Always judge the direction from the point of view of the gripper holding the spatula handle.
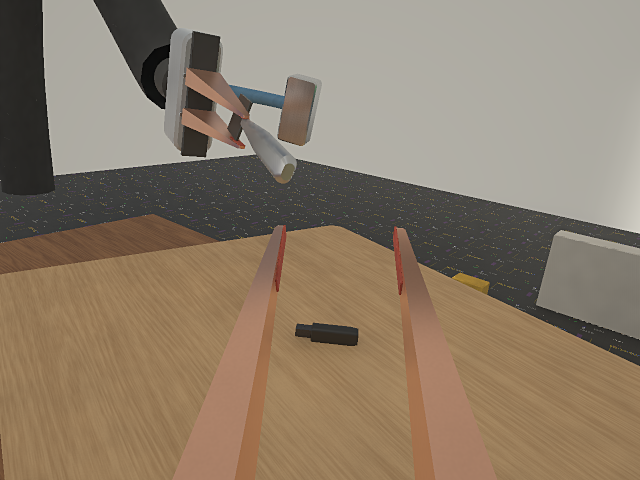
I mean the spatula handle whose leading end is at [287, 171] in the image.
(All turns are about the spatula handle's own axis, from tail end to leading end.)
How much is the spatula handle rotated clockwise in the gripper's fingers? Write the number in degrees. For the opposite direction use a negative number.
-13
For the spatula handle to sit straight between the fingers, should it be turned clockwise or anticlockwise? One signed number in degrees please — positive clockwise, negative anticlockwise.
13
